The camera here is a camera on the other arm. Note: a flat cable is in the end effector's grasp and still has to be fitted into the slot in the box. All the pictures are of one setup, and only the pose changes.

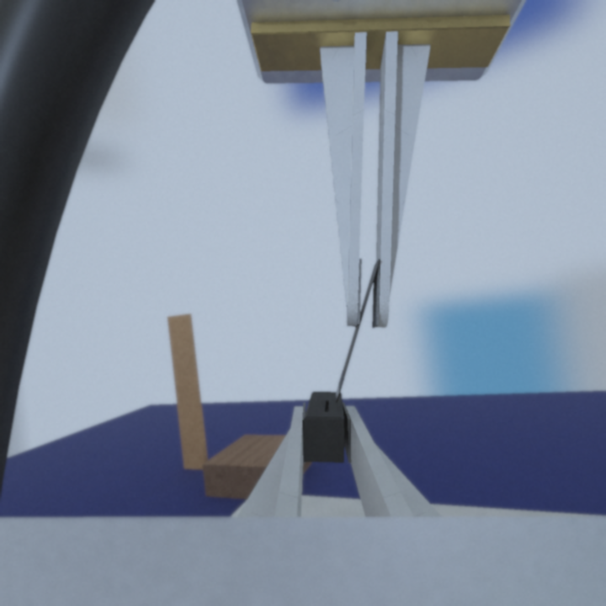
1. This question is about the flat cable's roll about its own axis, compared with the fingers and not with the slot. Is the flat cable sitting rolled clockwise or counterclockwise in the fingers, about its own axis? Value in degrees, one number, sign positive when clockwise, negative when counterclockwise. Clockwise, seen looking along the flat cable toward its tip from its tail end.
0
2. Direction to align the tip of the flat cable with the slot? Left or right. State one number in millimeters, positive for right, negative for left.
-3.9
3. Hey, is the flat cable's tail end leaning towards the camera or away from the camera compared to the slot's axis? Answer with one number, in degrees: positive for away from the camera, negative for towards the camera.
0
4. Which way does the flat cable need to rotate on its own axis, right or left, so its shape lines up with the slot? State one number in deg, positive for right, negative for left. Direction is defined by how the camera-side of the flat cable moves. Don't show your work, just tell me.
0
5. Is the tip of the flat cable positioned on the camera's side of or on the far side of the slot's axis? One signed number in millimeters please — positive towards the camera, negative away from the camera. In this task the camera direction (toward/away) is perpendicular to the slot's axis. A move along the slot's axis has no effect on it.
2.4
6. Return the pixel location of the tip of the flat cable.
(336, 397)
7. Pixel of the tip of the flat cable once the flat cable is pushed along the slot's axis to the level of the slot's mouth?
(336, 407)

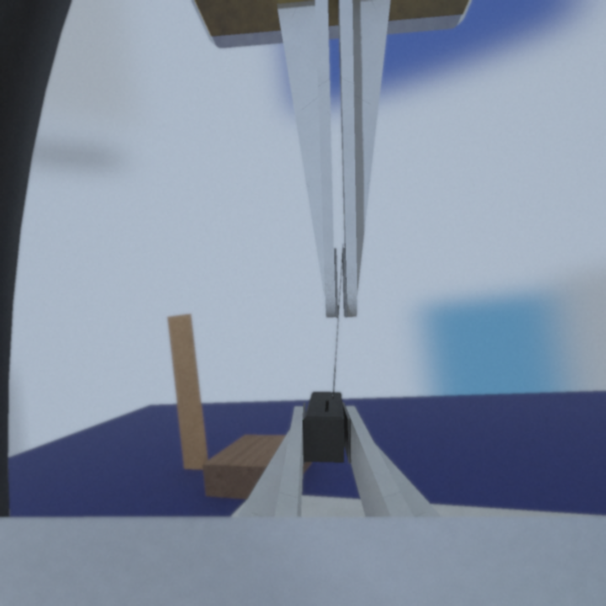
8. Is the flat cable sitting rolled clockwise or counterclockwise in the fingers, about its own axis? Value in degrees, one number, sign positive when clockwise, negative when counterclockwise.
0
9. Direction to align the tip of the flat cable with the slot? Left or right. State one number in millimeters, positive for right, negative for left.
-2.5
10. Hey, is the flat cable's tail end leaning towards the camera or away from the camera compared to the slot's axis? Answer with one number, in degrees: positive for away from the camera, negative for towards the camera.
3
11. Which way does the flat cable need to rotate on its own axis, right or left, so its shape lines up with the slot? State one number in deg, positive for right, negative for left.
0
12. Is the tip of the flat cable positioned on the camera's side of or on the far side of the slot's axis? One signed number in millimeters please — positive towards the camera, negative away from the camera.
9.8
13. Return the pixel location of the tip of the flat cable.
(333, 395)
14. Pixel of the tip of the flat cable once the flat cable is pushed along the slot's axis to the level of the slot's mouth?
(333, 412)

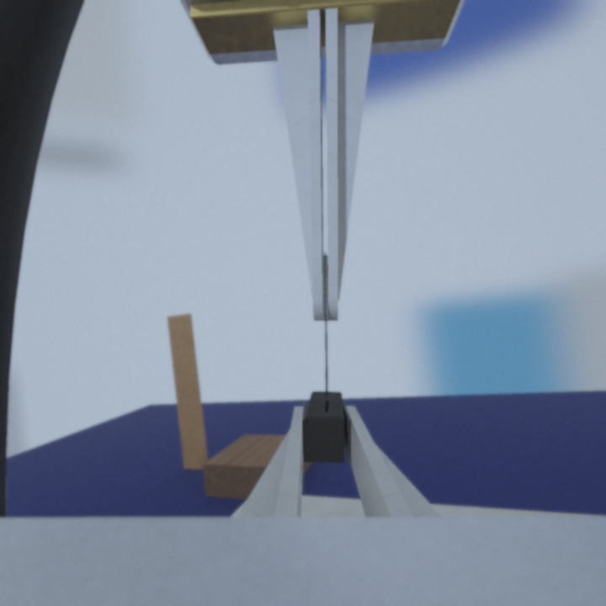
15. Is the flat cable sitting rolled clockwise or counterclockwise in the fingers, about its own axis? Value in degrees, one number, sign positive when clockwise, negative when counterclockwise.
0
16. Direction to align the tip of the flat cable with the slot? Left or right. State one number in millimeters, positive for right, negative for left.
0.0
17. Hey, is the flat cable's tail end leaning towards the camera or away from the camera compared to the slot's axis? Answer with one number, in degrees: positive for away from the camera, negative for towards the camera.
0
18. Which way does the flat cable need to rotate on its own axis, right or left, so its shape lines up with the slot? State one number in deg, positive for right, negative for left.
0
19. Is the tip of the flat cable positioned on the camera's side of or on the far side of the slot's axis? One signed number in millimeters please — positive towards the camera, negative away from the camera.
0.0
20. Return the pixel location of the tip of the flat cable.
(326, 393)
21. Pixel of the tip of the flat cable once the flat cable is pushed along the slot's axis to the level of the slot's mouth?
(327, 405)

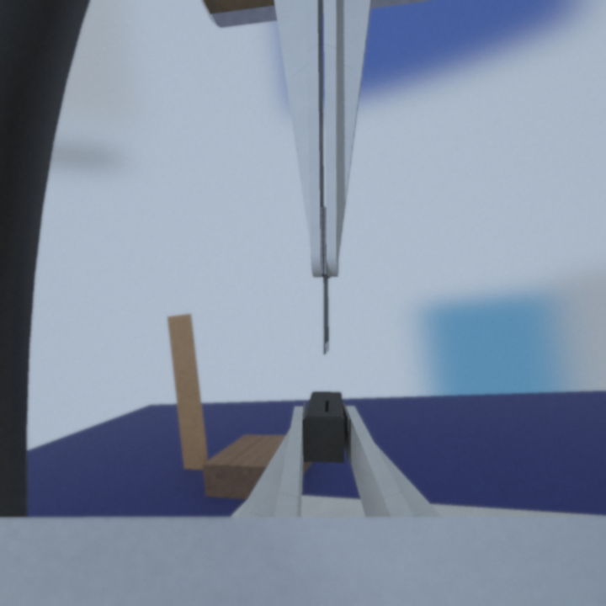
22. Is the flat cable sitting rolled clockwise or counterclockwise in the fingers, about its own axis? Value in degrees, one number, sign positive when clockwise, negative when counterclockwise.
0
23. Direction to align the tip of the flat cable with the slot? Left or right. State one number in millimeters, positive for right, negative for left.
-0.1
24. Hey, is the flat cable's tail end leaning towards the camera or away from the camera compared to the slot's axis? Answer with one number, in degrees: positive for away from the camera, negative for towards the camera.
0
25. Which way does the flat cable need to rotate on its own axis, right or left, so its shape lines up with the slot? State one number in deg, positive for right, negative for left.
4
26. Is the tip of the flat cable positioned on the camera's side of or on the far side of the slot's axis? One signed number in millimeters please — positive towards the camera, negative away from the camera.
5.1
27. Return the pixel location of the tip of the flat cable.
(326, 352)
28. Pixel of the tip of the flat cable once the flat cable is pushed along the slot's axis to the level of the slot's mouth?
(327, 408)

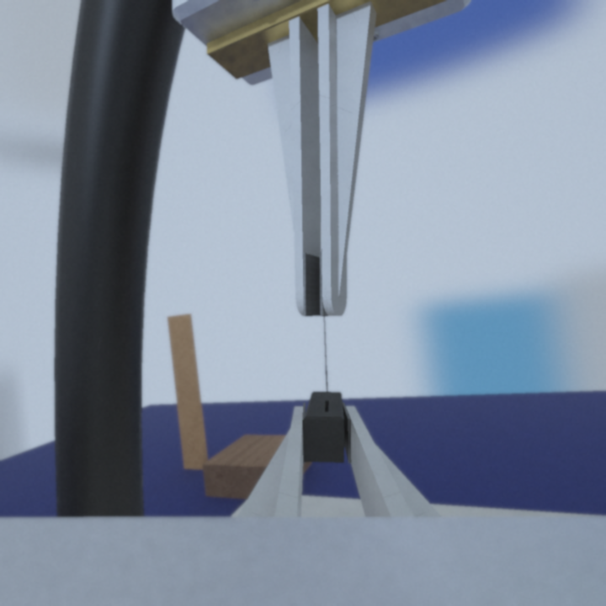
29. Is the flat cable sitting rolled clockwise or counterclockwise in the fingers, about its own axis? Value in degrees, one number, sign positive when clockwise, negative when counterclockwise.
-26
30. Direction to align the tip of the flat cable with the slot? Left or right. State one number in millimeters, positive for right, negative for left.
0.0
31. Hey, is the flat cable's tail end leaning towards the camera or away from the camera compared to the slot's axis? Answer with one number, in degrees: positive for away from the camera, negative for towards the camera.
4
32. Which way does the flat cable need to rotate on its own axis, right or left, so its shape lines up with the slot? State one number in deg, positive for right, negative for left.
-2
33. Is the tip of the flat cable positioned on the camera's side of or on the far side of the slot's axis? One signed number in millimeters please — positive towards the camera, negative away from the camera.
0.0
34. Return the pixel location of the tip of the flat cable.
(326, 389)
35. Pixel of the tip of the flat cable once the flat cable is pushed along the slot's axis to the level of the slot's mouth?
(327, 405)

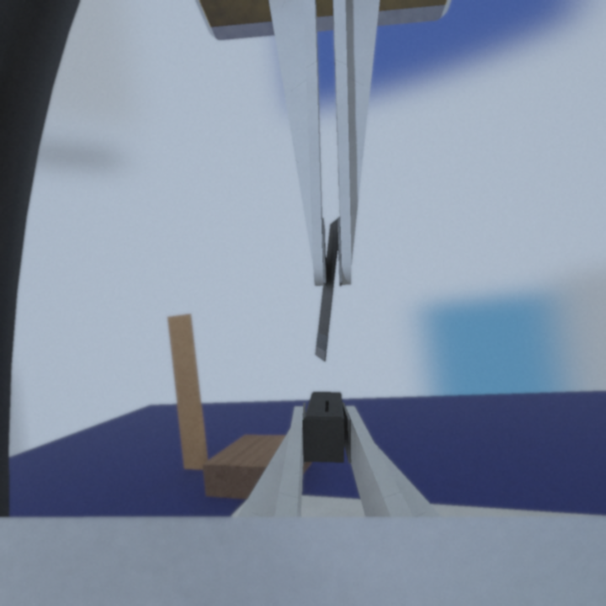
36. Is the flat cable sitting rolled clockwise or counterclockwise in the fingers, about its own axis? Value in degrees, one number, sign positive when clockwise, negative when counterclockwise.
-15
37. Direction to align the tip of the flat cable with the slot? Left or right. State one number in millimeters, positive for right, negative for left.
2.7
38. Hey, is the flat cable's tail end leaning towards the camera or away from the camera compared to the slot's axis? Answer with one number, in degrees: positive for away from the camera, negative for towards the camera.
-1
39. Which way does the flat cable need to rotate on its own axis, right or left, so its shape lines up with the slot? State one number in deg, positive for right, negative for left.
-15
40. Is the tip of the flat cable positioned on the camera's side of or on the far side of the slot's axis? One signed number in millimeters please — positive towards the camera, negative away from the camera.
1.0
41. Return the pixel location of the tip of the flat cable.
(319, 358)
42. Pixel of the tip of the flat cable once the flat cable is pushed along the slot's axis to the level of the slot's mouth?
(320, 406)

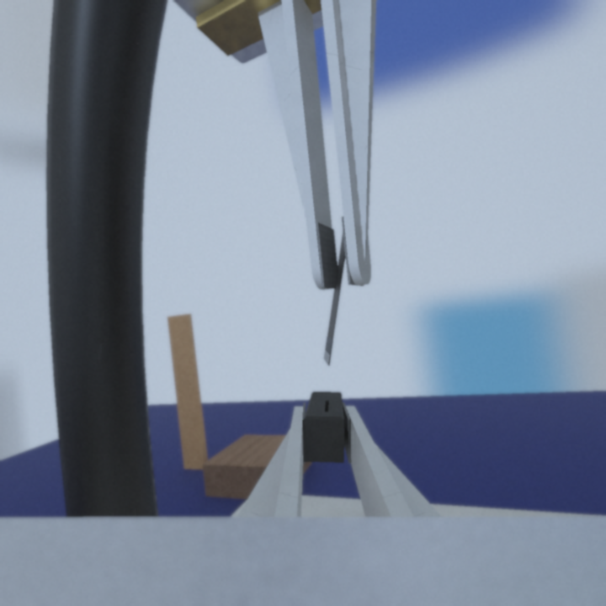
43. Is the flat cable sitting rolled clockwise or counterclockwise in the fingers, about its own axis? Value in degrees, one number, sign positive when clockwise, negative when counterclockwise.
-30
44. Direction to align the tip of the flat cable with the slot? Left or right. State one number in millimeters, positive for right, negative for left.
0.1
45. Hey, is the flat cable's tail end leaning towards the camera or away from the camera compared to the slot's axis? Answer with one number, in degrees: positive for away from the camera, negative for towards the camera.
-1
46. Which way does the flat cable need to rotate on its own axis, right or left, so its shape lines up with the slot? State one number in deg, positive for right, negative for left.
-8
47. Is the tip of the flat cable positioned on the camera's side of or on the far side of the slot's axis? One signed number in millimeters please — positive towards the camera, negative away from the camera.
3.4
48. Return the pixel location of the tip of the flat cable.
(326, 362)
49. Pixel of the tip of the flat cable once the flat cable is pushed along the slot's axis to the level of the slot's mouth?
(326, 407)

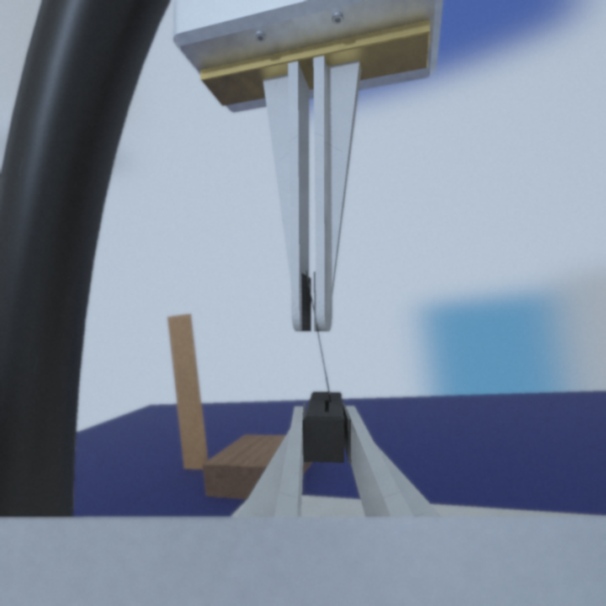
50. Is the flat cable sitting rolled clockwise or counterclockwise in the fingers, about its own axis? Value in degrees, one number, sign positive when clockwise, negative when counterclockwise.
-13
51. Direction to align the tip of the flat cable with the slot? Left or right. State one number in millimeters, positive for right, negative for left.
-1.4
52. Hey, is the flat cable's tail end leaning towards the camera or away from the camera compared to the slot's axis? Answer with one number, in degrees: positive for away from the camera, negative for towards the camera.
0
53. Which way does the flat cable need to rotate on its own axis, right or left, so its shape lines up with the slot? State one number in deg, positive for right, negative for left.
-2
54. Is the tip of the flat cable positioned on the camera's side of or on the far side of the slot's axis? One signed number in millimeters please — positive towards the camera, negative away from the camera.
-13.6
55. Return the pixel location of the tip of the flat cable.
(330, 397)
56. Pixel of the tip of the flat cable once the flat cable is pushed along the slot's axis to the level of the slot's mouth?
(330, 398)
